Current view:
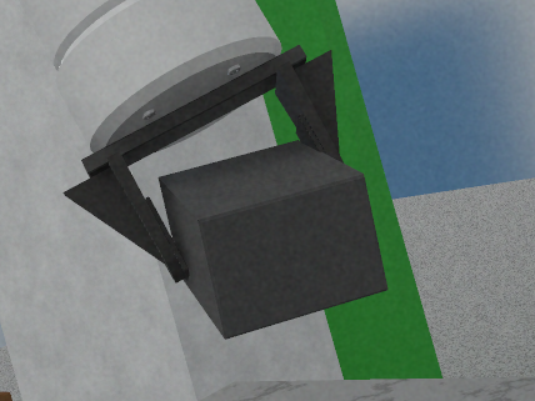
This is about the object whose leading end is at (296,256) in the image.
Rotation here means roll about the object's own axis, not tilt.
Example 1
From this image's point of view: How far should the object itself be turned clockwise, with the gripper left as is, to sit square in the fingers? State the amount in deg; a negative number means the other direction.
-14
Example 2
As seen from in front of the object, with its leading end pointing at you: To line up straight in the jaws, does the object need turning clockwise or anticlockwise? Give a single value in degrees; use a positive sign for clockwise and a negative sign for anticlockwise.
-14
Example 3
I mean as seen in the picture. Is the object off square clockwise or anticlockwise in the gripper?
clockwise
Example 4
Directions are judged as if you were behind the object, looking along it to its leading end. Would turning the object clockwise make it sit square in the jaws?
yes
